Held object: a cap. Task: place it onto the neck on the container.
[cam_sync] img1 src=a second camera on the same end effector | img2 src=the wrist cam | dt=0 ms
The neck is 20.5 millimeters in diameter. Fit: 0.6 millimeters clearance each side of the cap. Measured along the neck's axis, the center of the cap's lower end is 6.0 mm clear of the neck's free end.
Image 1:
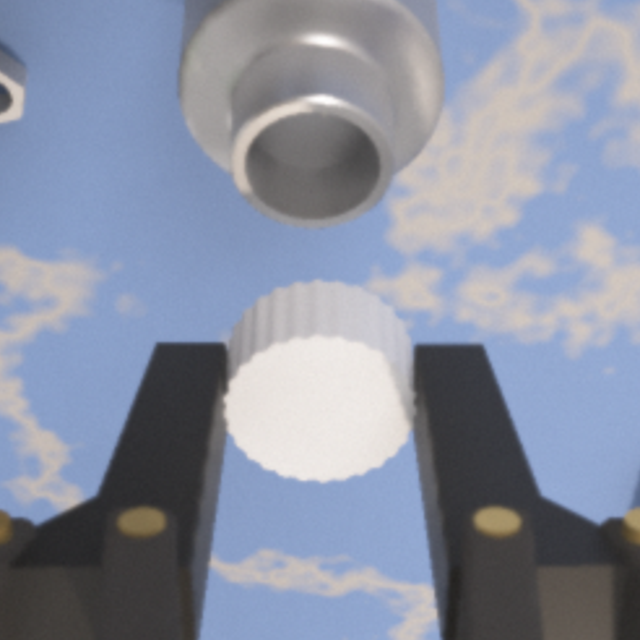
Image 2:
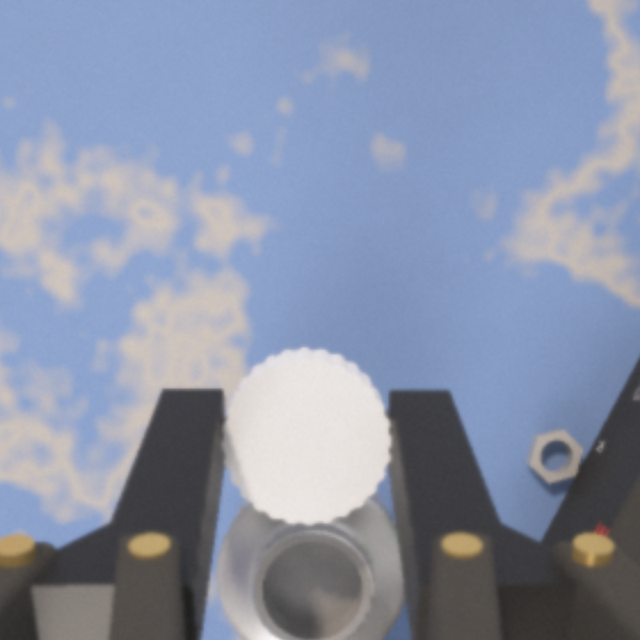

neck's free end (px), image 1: [312, 167]
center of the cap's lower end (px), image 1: [320, 355]
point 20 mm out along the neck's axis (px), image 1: [313, 283]
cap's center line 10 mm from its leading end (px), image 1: [320, 403]
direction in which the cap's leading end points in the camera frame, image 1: [-0.03, -0.70, 0.71]
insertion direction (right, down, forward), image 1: [-0.03, -0.80, 0.60]
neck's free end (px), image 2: [312, 591]
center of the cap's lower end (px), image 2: [306, 427]
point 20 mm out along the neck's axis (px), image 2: [312, 617]
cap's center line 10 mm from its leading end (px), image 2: [306, 441]
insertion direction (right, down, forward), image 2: [-0.03, -0.12, 0.99]
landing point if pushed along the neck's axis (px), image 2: [307, 425]
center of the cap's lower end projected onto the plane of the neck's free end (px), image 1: [320, 324]

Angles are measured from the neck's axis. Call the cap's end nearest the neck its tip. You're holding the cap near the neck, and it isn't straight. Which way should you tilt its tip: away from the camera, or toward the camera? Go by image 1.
toward

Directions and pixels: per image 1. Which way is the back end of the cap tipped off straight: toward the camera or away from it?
The back end is tipped toward the camera.

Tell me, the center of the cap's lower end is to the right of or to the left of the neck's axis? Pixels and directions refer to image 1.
right

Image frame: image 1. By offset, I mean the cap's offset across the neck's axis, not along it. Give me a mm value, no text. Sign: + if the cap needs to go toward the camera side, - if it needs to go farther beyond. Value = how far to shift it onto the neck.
28

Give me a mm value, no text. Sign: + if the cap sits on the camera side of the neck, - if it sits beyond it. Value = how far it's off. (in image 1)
-28
